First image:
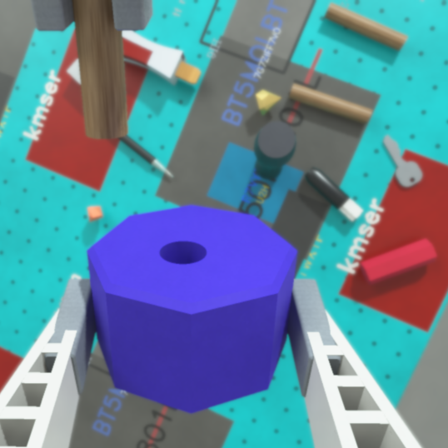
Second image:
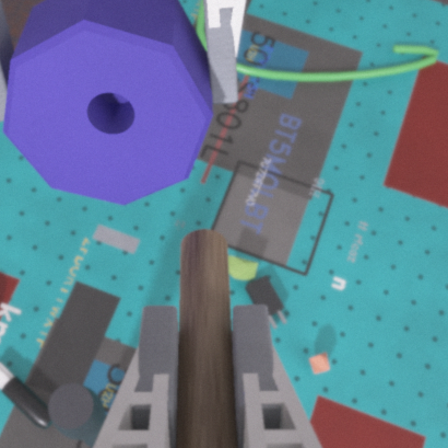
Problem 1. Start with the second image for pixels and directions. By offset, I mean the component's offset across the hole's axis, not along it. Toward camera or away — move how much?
22 mm toward the camera.
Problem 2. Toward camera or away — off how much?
22 mm away from the camera.
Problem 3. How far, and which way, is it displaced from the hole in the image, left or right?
26 mm right
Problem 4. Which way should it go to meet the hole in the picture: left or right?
Left
